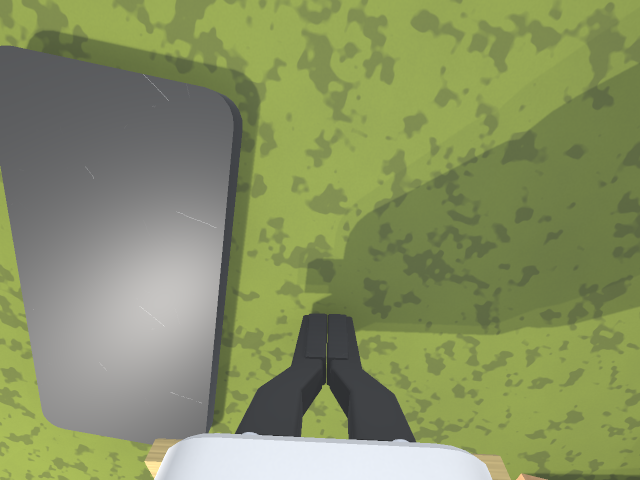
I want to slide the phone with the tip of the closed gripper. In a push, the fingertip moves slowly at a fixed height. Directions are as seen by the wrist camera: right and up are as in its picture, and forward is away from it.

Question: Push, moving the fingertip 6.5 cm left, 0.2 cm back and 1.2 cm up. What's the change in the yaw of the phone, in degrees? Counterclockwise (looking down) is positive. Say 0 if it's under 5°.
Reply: 0

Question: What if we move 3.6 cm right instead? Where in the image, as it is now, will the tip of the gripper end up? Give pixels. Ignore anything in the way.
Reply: (413, 327)
